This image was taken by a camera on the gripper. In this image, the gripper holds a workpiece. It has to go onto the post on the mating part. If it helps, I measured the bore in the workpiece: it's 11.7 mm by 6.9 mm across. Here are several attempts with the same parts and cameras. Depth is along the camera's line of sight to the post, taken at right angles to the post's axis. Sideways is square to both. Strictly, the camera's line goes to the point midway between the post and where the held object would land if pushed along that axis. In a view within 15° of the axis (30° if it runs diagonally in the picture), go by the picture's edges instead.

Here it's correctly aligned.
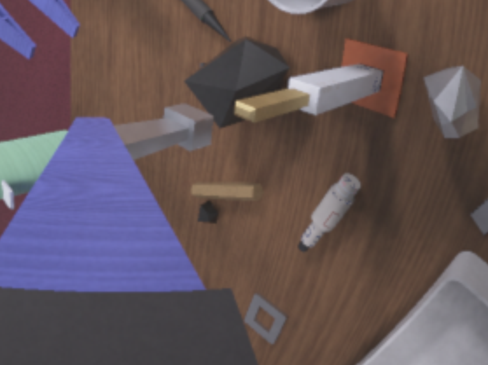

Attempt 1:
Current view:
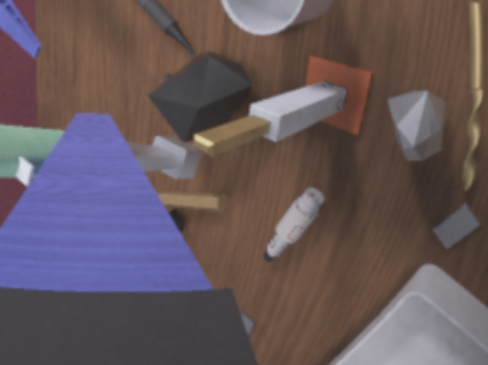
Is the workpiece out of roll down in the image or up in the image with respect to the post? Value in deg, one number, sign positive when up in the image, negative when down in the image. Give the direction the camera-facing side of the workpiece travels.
1

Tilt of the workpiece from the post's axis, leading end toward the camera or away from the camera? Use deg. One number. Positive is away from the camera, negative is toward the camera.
12

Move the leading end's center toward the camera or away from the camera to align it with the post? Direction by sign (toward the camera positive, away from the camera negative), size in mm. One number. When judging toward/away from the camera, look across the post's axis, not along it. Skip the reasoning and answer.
-2

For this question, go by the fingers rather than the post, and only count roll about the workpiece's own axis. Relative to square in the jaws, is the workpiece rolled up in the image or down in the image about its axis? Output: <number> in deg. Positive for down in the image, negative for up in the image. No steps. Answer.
1
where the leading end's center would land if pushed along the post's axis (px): (205, 149)

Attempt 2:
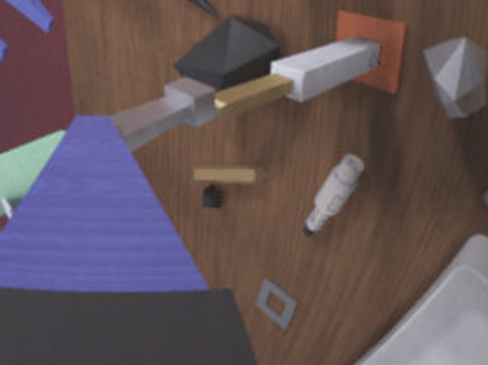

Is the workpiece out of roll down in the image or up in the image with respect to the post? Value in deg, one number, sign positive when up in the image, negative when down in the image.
0

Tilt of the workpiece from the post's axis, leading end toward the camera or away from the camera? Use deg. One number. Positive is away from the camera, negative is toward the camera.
-4

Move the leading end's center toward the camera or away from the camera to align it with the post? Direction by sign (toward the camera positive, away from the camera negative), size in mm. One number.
-4

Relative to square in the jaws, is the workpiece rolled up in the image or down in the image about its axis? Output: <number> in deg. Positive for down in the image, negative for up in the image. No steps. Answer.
0
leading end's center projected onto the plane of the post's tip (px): (214, 92)

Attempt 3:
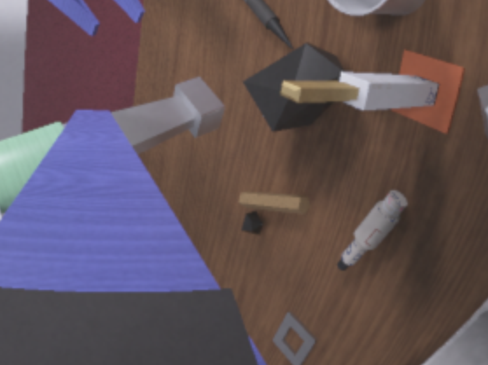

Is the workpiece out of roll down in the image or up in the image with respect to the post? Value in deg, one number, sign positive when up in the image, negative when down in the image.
-26

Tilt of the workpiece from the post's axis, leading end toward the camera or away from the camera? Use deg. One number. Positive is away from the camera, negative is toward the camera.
-4

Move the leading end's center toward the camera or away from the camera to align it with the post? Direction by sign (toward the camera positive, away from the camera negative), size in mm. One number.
-3

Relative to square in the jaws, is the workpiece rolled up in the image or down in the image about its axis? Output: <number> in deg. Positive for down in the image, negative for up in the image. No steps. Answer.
25
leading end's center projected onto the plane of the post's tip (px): (293, 100)

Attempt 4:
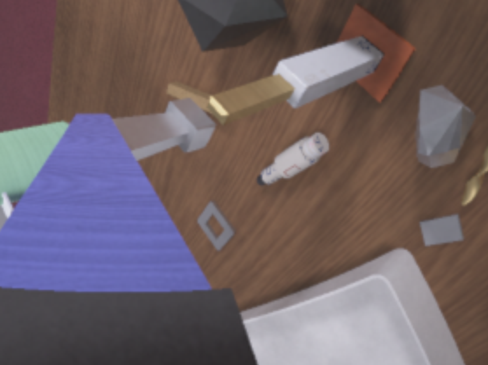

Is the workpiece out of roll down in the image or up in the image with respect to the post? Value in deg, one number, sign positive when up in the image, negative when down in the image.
3

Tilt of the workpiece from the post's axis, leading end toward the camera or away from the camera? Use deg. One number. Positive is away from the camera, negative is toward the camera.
5

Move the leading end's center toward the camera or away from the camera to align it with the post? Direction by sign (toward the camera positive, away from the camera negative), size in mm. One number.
-1

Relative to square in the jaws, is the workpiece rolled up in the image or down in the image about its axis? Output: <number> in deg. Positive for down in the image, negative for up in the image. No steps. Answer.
21
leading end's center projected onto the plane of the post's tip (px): (216, 115)

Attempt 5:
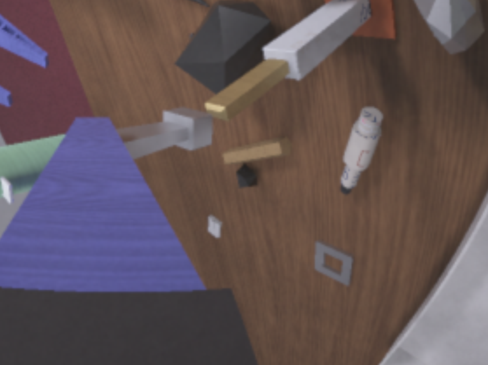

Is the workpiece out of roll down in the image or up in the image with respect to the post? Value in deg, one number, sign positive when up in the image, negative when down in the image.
0

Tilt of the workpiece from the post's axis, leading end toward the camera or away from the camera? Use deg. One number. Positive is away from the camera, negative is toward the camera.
11

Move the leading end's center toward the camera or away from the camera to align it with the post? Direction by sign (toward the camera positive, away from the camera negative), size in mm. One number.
0

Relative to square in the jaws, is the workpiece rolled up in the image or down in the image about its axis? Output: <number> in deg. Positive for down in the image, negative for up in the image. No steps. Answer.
-8
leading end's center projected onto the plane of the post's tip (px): (213, 113)

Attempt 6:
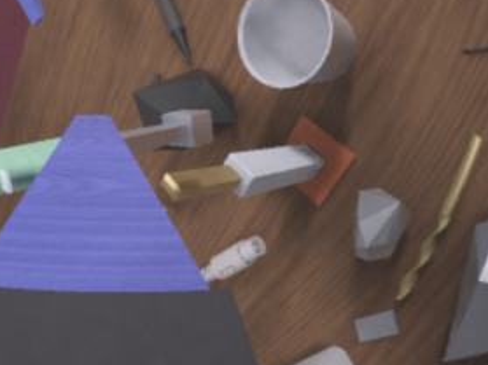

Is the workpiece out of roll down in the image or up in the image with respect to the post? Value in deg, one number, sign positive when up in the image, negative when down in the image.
34

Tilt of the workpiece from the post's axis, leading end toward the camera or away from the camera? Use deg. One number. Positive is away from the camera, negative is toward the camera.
-8

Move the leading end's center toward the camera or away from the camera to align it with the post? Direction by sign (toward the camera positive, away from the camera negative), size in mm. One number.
-22

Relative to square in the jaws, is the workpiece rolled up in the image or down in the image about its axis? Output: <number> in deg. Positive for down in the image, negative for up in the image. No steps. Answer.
-18
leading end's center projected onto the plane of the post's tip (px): (201, 125)

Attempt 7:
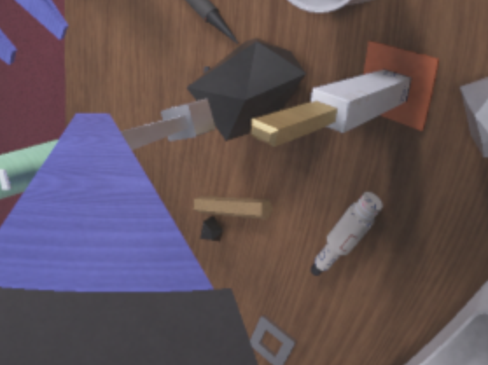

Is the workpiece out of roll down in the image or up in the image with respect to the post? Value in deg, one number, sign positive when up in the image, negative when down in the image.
27

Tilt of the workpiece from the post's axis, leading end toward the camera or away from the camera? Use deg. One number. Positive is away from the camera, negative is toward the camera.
-2

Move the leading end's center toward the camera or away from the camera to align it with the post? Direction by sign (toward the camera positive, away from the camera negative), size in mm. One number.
25

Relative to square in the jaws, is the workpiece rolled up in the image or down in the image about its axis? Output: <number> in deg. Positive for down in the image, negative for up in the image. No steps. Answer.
-27
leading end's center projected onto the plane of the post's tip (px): (205, 115)
